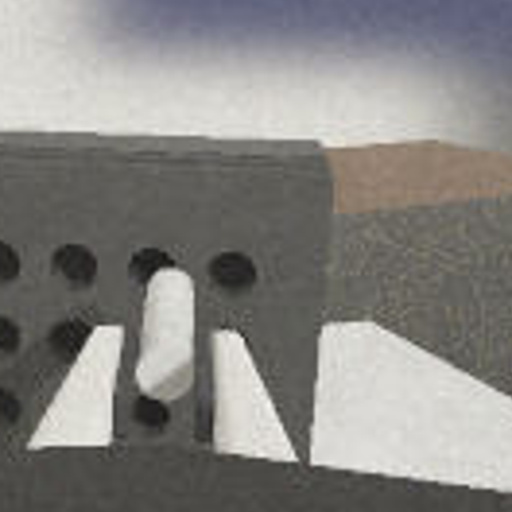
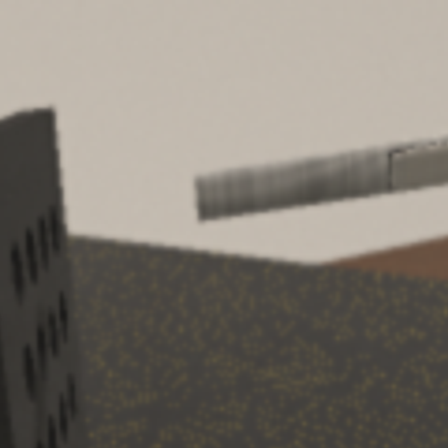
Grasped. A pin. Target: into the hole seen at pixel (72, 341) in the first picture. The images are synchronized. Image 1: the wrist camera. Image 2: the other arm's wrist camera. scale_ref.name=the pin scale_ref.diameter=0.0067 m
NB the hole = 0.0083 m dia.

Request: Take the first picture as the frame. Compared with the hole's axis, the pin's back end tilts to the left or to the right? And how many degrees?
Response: 1.3° right
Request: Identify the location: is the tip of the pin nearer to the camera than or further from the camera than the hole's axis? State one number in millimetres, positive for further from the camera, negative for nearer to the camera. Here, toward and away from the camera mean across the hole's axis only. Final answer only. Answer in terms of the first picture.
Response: -20.8
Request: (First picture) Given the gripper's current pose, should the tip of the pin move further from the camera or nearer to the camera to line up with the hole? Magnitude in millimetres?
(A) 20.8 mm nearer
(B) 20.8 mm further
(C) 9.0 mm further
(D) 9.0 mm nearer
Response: B
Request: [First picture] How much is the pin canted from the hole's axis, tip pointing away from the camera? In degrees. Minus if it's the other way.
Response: 2.4
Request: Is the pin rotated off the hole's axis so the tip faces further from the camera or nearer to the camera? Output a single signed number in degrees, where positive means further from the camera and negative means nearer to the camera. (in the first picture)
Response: 2.4
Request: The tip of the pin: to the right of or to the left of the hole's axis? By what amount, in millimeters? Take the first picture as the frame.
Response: 12.5 mm right
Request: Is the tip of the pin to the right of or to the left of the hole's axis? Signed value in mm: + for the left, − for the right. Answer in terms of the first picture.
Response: -12.5
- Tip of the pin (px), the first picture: (170,290)
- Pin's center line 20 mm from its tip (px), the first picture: (167,329)
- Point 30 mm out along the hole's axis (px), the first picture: (46,407)
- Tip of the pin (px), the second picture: (196,198)
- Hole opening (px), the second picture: (42,352)
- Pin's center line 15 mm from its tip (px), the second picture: (298,182)
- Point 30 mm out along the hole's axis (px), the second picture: (250,333)
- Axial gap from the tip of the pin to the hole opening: 22.9 mm
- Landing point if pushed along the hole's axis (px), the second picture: (44,215)
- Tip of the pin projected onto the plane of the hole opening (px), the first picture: (177,252)
